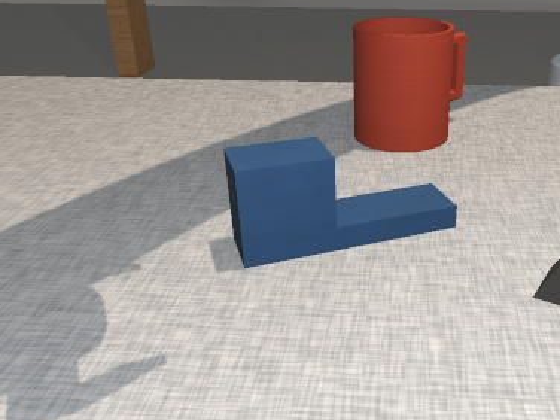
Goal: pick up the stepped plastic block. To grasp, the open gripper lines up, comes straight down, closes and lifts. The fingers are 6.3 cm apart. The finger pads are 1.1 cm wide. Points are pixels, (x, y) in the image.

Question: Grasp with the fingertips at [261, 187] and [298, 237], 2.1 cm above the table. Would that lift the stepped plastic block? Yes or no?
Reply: Yes
